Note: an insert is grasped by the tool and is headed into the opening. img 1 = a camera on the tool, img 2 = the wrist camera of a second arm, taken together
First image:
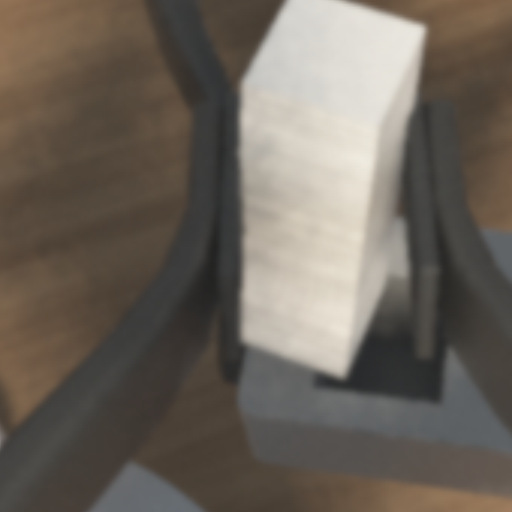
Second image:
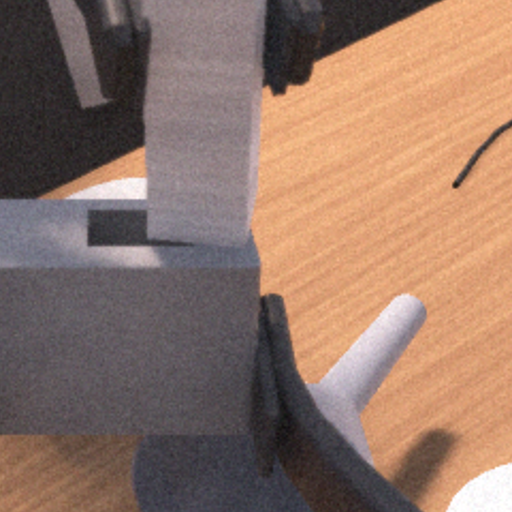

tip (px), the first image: [309, 311]
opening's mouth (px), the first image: [385, 334]
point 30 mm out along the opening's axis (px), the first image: [388, 253]
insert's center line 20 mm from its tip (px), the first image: [319, 214]
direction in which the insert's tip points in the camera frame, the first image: [-0.04, 0.63, 0.78]
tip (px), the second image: [203, 213]
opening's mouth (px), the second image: [139, 226]
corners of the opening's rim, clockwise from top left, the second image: [88, 209], [187, 209], [194, 246], [87, 246]
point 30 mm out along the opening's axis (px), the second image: [141, 22]
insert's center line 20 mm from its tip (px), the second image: [205, 94]
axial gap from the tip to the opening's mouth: 2.4 mm
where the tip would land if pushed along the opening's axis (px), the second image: [203, 228]
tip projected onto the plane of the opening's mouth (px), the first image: [310, 317]

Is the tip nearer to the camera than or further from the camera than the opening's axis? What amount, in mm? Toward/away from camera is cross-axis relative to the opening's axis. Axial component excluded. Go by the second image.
0.3 mm nearer

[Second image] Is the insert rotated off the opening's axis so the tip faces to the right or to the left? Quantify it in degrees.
2 deg right

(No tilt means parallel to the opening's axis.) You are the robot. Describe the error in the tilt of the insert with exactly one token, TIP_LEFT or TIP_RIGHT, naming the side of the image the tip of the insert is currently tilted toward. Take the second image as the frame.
TIP_RIGHT

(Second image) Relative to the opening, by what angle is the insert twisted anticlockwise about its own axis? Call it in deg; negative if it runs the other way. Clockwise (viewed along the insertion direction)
-13

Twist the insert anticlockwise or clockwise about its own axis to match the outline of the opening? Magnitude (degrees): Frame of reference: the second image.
13 deg anticlockwise

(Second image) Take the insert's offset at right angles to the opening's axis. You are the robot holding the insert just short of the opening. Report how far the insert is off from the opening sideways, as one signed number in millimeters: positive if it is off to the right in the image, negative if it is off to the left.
+9.4 mm

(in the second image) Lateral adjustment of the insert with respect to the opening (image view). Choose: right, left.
Left

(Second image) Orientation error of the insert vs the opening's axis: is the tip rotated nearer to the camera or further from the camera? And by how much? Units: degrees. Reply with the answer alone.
16 deg further

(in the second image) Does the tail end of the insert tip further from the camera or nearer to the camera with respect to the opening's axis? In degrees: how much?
16 deg nearer

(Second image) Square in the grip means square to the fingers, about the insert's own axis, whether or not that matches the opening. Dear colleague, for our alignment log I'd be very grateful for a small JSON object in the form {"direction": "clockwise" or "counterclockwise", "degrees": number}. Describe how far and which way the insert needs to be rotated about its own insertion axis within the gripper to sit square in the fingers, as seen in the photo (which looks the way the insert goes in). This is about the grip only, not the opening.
{"direction": "counterclockwise", "degrees": 22}
